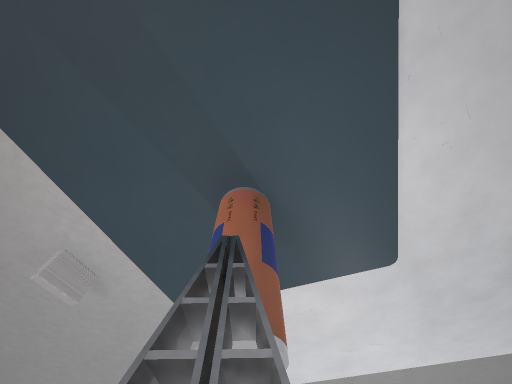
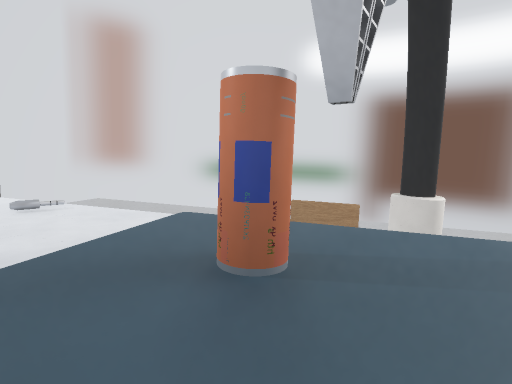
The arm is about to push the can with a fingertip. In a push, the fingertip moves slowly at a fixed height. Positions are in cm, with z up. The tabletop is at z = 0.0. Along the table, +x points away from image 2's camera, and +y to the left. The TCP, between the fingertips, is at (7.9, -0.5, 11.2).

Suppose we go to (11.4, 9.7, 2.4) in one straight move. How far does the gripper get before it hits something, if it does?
About 3.0 cm
